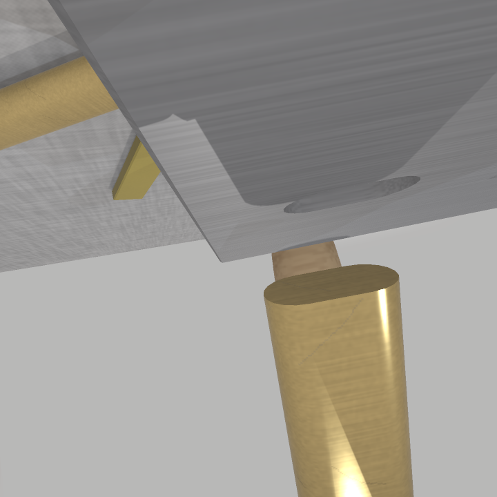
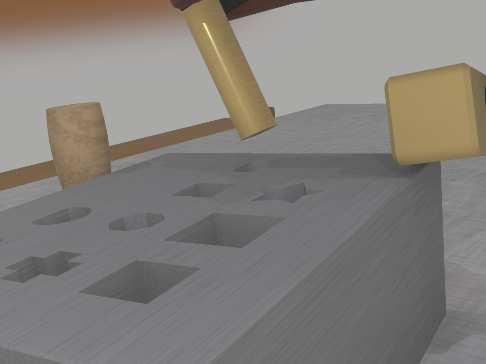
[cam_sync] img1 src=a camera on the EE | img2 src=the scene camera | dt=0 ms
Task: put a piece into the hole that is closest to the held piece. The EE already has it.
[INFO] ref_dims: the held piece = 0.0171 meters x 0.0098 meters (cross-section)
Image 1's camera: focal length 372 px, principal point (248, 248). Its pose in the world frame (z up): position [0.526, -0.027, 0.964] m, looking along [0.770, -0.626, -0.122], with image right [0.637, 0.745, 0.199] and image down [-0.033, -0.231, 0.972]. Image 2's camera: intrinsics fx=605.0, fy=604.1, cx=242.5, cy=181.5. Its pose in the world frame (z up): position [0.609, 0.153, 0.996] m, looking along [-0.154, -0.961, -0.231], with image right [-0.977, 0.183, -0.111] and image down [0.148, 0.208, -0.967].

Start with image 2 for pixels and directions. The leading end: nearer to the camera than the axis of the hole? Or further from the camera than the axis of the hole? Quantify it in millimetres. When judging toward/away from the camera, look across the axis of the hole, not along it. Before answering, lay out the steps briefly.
Image 2: leading end at (259, 132), hole at (254, 165)
Image 1: leading end at (329, 282), hole at (350, 196)
Let g be the gap along the axis, d the offset away from image 2's camera, and s the offset to the right in image 2
s ≈ 2.8 mm
In image 2 it looks 11.2 mm out along the axis: 0.98 g + 0.21 d = 11.2
In image 1 it looks -4.9 mm across the axis (right is positive): -0.98 d - 0.2 s = -4.9
Solving: g = 10.5 mm, d = 4.4 mm
Answer: 4.4 mm further
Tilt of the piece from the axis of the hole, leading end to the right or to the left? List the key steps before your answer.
Leading end at (259, 132)
30 mm back along its center line: (222, 54)
If it were straight, that would be at (250, 44)
The difference has a component of 28.4 px to the left
At about 2.94 px/mm, that's 28.4 / 2.94 = 9.7 mm
Its rear end leans asin(9.7 / 30) = 19° that way, so its leading end points to the right
Answer: Right
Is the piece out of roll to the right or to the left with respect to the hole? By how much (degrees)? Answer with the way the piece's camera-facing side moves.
1° right
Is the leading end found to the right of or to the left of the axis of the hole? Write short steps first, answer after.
Leading end at (259, 132), hole at (254, 165)
Gap along the axis ≈ 10.5 mm
Pushed straight in, it lands at (262, 162)
Its miss has a component of 8.0 px to the right
Scale that way ≈ 2.89 px/mm
Offset = 8.0 / 2.89 = 2.8 mm
Answer: Right
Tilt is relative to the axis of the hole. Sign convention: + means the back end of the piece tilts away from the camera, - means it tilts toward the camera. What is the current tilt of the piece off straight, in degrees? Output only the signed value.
+12
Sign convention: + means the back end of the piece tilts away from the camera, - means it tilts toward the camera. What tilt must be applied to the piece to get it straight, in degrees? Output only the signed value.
-12
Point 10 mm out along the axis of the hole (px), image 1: (368, 270)
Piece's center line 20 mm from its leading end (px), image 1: (345, 414)
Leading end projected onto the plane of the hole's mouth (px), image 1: (311, 203)
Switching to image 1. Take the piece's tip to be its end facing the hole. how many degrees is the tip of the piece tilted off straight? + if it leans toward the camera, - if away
+21°
